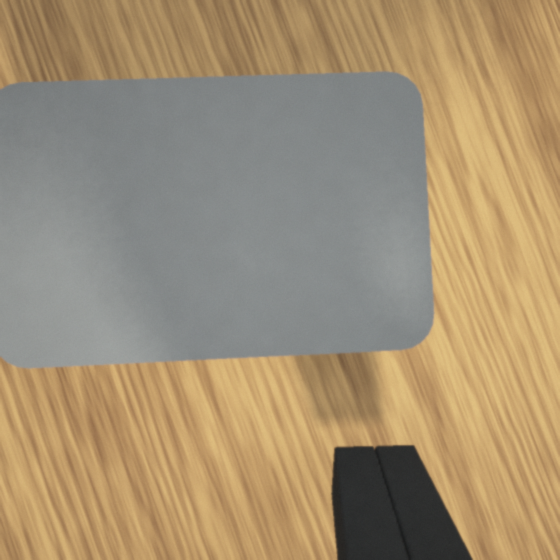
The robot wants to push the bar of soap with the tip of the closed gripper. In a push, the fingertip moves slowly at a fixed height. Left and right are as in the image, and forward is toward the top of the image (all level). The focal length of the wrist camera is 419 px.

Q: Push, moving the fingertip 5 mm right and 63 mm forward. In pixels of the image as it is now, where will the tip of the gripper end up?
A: (390, 197)

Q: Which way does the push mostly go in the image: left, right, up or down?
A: up

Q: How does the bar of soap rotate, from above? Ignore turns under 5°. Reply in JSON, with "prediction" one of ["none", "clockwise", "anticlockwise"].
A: {"prediction": "anticlockwise"}

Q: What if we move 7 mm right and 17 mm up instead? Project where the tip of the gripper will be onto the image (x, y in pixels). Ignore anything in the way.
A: (430, 508)
